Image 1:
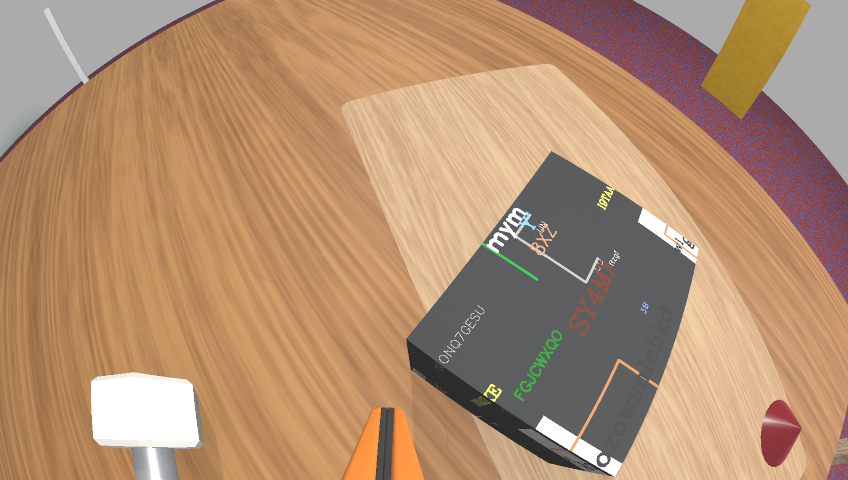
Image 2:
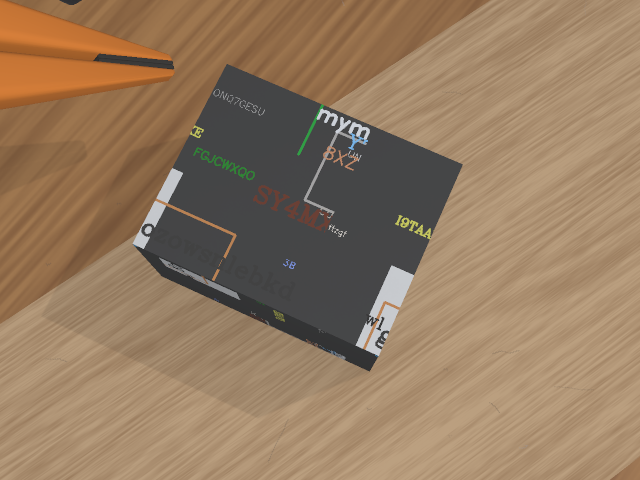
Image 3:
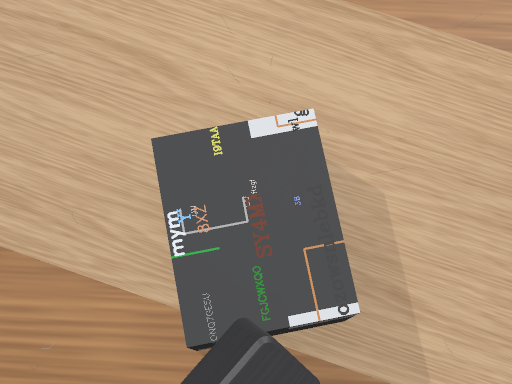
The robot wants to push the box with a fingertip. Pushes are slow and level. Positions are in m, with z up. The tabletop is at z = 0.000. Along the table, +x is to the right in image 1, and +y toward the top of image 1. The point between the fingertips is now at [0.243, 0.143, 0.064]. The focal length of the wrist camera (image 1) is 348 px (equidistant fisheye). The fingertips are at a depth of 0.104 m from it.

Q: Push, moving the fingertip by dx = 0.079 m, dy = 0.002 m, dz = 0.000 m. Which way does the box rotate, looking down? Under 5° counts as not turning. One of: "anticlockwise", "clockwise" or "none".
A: anticlockwise
